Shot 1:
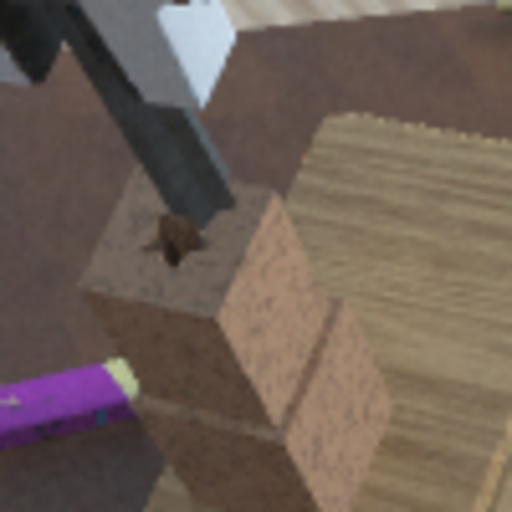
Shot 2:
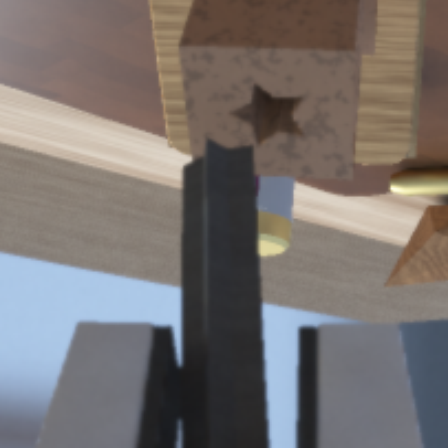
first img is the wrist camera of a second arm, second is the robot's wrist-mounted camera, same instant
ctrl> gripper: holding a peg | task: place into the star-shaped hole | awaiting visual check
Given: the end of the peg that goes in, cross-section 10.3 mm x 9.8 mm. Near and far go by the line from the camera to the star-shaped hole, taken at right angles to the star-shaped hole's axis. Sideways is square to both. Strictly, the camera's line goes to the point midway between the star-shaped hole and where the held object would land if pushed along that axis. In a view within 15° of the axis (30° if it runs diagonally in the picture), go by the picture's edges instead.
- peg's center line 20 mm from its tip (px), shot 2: (224, 281)
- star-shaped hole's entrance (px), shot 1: (176, 238)
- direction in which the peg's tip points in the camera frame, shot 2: [-0.08, -0.76, 0.65]
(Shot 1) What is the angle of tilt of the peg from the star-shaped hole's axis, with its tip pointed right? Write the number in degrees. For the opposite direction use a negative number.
2
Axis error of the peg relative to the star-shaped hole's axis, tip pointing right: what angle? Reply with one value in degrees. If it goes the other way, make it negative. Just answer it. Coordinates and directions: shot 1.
2
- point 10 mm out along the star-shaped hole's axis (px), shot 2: (260, 163)
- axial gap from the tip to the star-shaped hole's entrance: 6.4 mm
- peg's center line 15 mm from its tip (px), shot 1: (166, 133)
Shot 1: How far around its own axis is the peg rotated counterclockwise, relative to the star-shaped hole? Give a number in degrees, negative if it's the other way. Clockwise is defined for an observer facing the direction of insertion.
0
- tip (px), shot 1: (207, 202)
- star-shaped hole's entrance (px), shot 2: (269, 115)
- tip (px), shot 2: (222, 163)
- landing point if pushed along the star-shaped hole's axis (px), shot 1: (219, 226)
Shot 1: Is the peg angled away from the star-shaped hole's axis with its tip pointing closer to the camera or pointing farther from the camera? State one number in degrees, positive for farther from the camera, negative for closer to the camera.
-10
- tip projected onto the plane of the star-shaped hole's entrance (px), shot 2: (229, 132)
